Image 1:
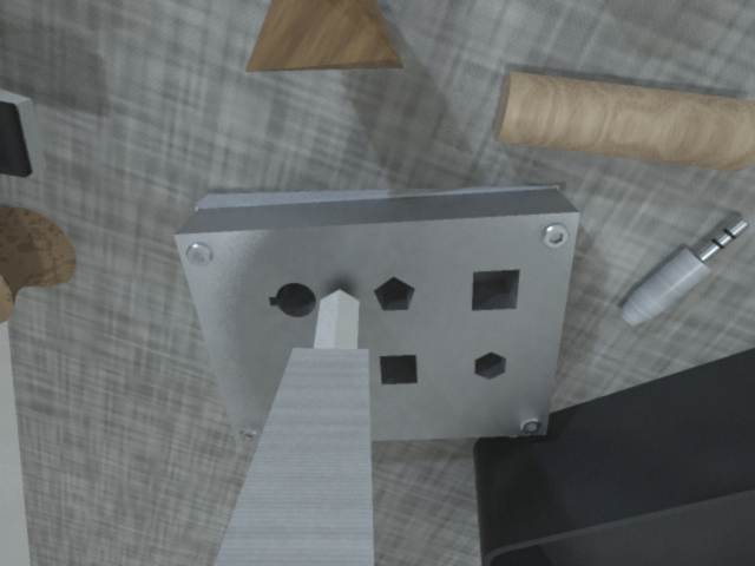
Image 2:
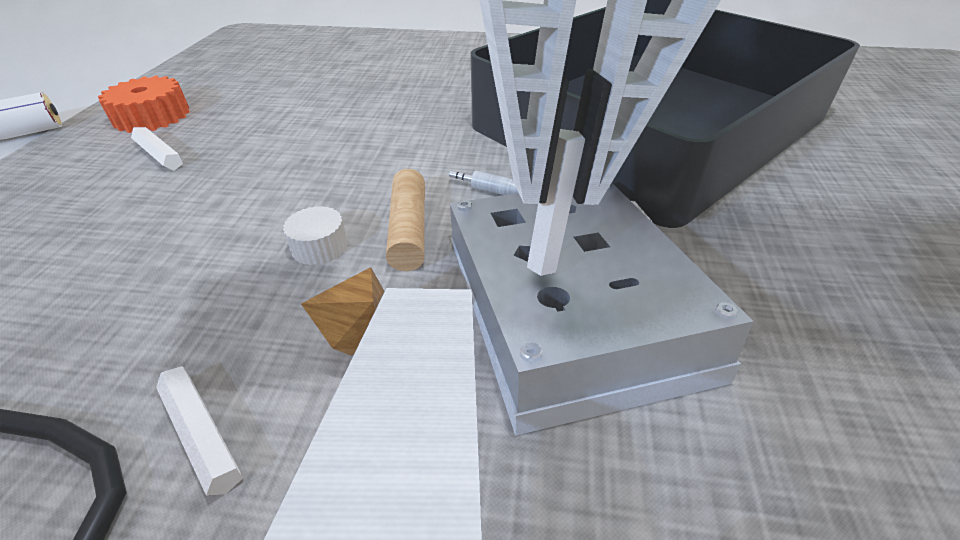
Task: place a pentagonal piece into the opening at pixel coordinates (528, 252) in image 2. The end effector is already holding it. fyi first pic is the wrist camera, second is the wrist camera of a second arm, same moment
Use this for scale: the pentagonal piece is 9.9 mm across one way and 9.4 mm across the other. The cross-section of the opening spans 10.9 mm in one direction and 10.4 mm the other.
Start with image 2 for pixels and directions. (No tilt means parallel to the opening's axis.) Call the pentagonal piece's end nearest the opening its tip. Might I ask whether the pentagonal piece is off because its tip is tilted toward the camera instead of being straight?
Yes
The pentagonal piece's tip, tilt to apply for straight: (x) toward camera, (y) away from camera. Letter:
y
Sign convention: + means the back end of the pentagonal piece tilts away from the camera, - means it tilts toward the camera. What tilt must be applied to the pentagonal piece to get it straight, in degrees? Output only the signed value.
-3.3
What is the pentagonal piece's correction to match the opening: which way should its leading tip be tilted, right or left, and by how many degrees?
Right, 7.0 degrees
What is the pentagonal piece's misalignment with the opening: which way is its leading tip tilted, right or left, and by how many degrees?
Left, 7.0 degrees
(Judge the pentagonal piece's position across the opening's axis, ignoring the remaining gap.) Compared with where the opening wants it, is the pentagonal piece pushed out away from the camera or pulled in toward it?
Pulled in
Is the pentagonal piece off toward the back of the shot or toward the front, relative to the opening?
Toward the front
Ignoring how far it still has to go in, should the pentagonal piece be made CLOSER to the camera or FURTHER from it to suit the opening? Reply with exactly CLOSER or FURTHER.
FURTHER
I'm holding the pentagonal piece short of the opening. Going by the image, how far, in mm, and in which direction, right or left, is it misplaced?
5.0 mm, right
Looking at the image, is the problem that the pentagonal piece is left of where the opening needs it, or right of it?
It's right of it.
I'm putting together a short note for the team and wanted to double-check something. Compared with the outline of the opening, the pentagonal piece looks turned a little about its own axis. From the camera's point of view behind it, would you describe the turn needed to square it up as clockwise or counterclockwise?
Counterclockwise
